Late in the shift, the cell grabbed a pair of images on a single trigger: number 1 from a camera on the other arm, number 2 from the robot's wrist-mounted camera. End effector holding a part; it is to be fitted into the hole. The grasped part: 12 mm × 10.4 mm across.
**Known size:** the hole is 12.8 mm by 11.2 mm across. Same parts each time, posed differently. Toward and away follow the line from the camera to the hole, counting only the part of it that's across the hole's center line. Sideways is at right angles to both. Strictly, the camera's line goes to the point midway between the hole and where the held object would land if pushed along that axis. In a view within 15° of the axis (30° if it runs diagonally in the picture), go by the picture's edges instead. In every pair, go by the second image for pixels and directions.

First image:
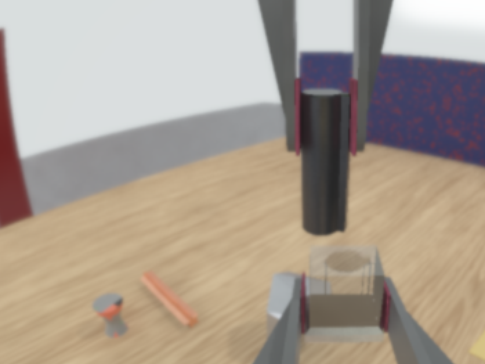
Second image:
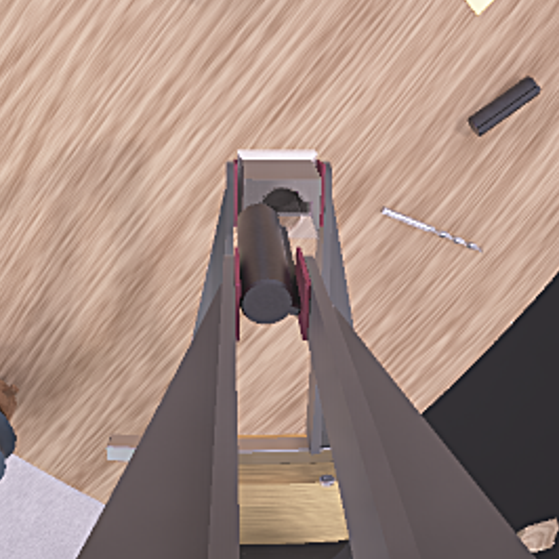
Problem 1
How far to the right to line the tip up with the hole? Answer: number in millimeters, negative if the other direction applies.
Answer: 6.6

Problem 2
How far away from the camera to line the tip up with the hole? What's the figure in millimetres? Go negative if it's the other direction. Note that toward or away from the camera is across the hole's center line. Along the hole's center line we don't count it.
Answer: 1.8

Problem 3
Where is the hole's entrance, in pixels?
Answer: (282, 209)

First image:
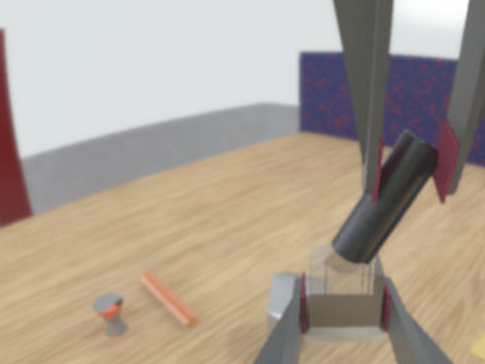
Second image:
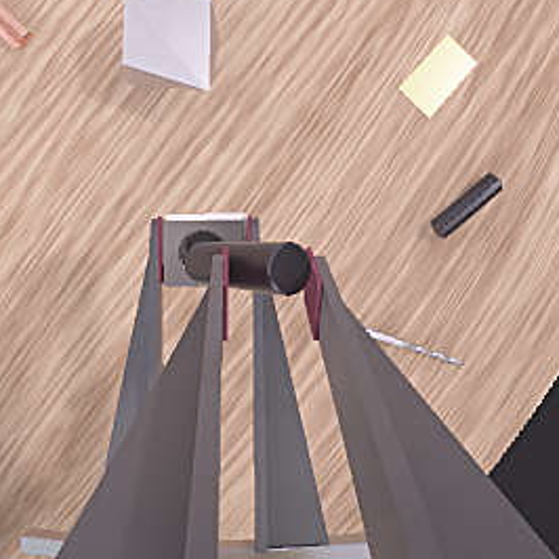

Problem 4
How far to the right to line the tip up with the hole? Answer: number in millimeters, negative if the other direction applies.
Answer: -0.1

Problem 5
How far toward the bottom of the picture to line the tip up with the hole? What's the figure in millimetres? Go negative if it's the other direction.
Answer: -2.1

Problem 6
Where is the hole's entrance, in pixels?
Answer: (203, 253)

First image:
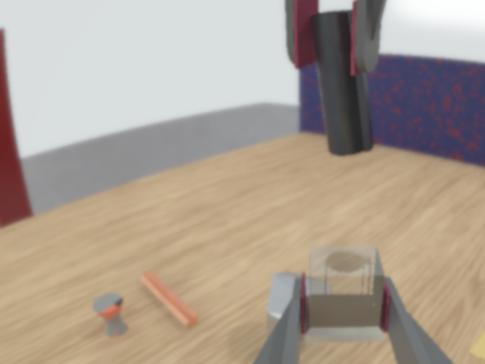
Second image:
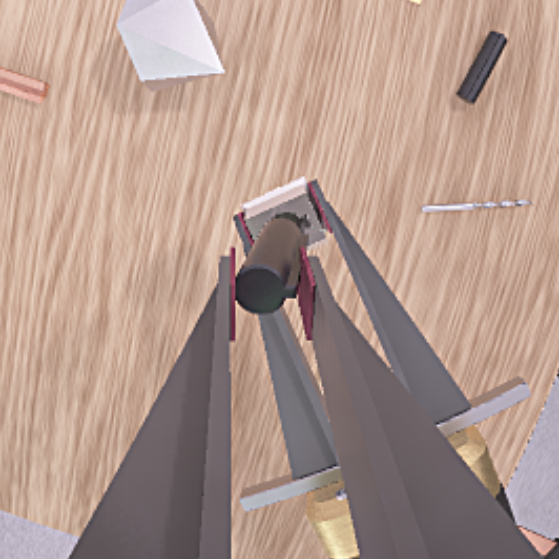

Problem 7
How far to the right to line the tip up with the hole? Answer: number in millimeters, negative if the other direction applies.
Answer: 2.1

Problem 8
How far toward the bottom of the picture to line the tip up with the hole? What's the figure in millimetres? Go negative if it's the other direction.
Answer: 5.1

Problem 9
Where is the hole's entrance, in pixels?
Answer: (286, 231)

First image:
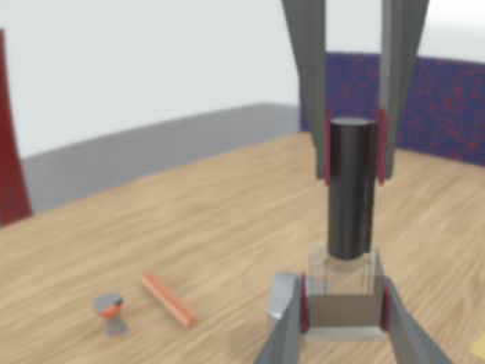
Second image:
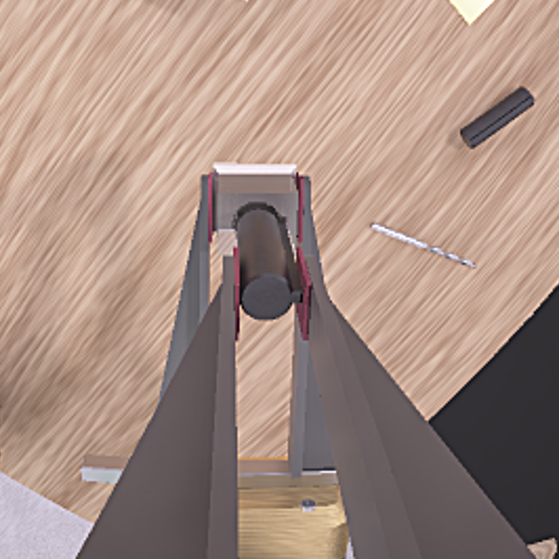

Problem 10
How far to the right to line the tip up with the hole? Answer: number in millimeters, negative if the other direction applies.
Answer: 0.0

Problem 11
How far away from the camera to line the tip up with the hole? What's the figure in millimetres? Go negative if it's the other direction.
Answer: 0.0

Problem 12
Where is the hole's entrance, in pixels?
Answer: (257, 225)

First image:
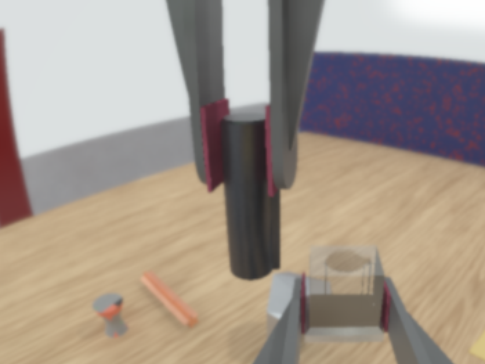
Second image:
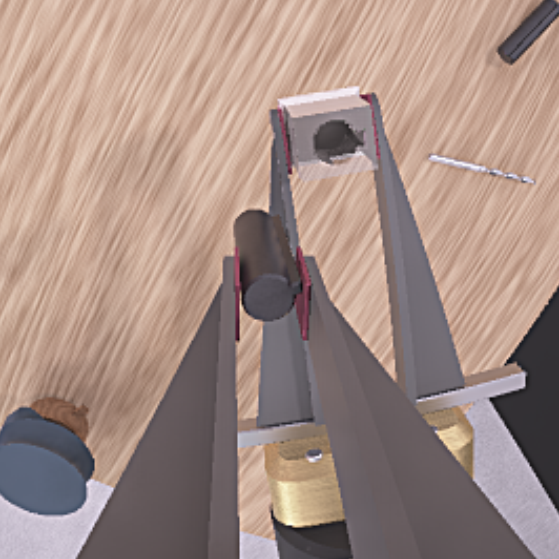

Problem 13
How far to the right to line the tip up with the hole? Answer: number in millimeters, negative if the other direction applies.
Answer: 26.1

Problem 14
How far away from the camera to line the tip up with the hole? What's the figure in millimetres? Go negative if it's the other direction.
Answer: -10.7

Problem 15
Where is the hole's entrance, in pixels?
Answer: (336, 143)
